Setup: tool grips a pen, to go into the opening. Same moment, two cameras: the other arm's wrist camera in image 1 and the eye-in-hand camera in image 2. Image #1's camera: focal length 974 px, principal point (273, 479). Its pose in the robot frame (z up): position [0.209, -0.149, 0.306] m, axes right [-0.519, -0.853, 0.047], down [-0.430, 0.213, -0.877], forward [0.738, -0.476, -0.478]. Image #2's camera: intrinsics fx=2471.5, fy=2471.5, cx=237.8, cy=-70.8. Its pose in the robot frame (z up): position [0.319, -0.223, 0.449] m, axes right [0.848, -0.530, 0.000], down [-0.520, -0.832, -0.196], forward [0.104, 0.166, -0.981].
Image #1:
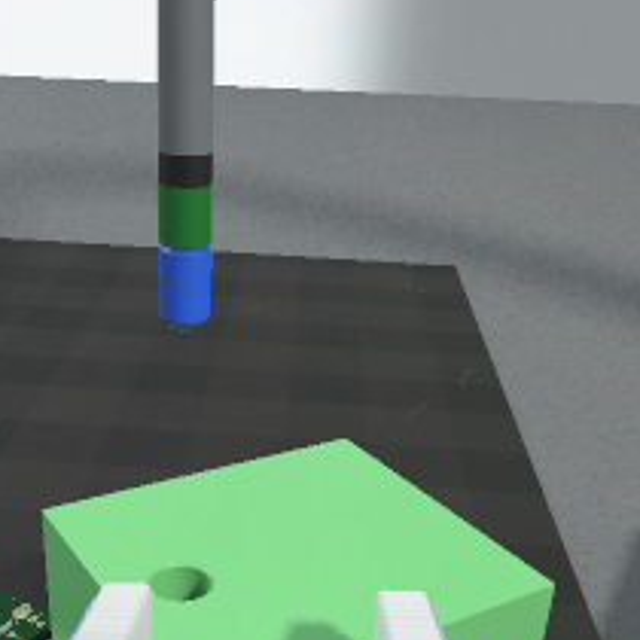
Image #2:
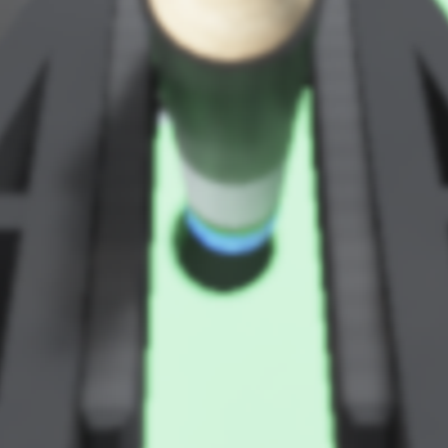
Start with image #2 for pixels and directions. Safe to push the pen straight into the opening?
Yes. It's lined up and straight, so slide it straight in.
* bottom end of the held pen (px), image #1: (184, 320)
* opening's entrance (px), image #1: (180, 580)
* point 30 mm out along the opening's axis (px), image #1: (181, 414)
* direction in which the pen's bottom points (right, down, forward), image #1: [-0.05, 0.88, 0.48]
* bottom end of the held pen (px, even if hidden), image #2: (234, 204)
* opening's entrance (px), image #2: (224, 240)
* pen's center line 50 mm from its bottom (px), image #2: (233, 128)
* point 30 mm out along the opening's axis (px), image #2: (222, 214)
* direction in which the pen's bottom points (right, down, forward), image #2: [0.00, 0.20, 0.98]
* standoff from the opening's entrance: 44.2 mm
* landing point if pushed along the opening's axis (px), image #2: (234, 244)
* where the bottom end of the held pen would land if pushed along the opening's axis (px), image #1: (183, 577)
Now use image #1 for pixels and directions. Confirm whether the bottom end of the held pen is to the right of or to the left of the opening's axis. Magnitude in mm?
right, 0.5 mm
